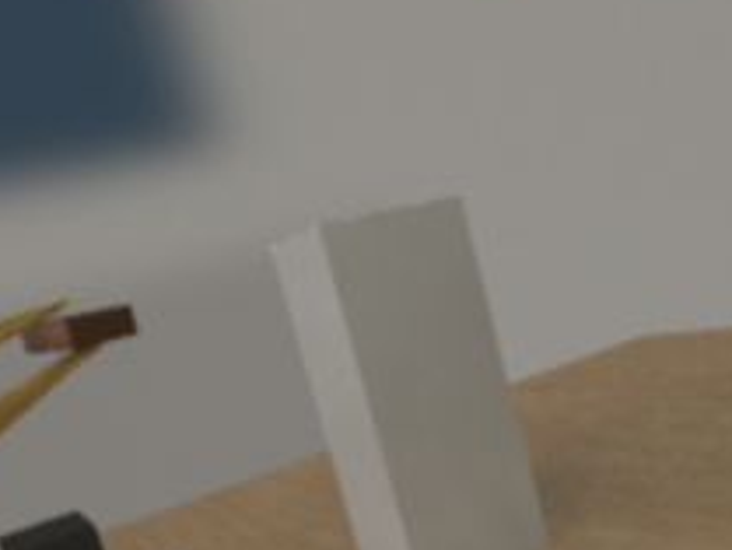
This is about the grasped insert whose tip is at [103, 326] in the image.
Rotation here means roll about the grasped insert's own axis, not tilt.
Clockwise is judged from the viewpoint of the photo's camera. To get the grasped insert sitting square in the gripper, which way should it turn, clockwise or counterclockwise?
counterclockwise
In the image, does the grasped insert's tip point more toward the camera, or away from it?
toward
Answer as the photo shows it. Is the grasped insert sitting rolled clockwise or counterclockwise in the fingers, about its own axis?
clockwise
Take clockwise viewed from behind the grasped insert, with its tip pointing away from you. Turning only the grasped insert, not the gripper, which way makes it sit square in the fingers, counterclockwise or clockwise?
clockwise
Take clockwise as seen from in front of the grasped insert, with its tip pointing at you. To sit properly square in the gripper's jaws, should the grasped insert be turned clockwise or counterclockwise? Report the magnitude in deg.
counterclockwise, 19°
